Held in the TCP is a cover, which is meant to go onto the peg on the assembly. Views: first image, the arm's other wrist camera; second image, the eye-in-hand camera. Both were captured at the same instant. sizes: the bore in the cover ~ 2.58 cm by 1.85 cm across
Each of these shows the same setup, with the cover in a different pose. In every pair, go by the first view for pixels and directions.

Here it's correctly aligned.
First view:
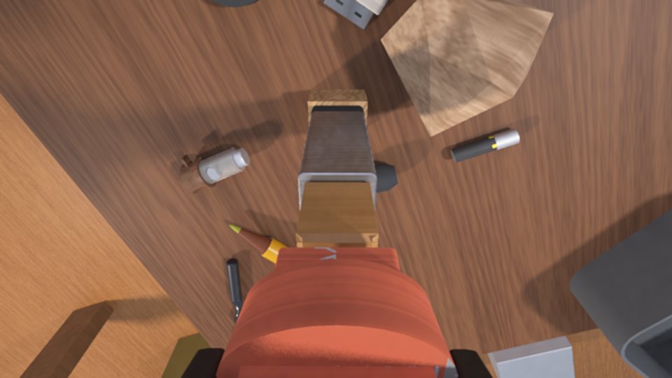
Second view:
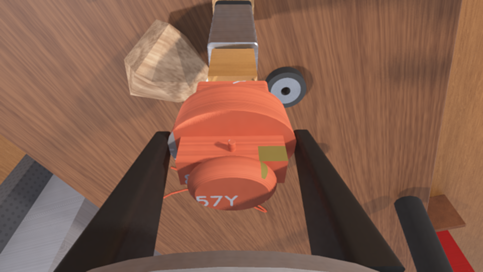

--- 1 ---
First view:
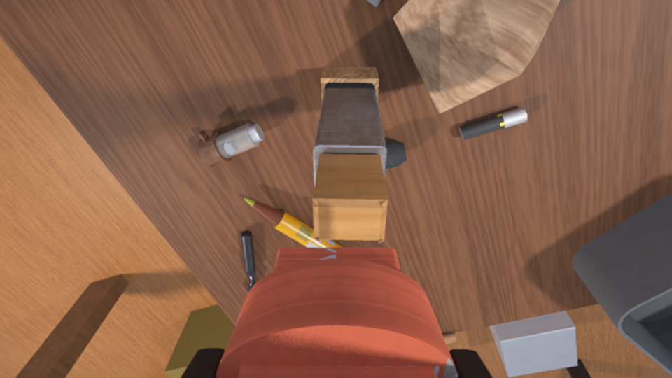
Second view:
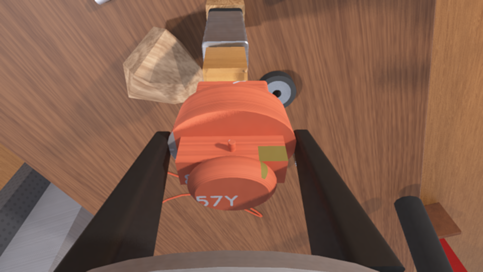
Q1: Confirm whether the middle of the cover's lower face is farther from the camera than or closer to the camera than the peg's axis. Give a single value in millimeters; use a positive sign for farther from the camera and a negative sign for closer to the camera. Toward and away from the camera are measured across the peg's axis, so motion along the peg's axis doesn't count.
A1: 2.2
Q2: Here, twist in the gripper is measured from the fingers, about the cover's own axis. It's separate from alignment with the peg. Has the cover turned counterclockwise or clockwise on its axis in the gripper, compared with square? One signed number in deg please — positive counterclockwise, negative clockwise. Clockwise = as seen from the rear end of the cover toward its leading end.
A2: 0
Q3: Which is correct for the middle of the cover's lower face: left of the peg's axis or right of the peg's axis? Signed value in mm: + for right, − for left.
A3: -3.6
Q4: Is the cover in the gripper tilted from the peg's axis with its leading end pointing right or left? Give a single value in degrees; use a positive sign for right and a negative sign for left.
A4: -1
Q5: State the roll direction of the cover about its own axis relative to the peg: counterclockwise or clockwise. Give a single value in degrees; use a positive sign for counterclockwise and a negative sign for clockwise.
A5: 0
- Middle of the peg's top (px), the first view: (349, 223)
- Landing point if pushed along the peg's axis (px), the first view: (339, 228)
